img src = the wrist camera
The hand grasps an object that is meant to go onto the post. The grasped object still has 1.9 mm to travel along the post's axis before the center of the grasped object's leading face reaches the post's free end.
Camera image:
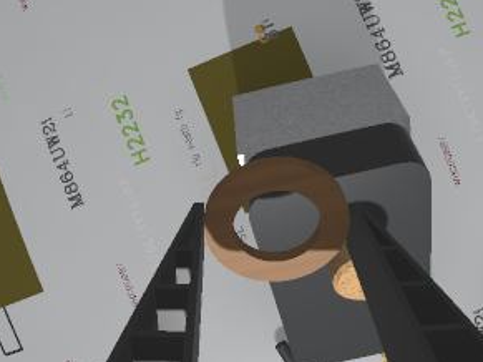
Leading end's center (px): (276, 218)
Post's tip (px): (366, 281)
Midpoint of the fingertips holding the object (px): (277, 224)
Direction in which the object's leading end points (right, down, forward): [0.00, -0.59, 0.81]
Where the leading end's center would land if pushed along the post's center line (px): (275, 213)

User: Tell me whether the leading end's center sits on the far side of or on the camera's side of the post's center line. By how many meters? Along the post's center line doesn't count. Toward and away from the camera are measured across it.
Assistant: 0.0364 m to the camera's side

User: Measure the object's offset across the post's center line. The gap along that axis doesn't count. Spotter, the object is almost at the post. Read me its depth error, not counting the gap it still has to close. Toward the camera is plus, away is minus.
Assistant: +36.4 mm

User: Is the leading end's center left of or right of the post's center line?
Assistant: Left

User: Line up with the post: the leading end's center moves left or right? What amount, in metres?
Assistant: 0.0211 m right

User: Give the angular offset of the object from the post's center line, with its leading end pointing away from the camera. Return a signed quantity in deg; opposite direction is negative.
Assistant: 5
